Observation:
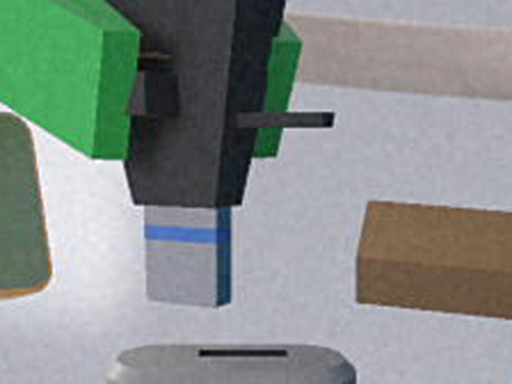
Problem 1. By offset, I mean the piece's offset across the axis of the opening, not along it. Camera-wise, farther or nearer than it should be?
Farther
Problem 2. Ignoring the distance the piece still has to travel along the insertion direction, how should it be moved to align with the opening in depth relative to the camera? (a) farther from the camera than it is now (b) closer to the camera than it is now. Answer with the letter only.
b
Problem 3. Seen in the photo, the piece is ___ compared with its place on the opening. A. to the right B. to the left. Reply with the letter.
B
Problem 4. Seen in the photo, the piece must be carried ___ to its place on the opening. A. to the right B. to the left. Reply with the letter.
A
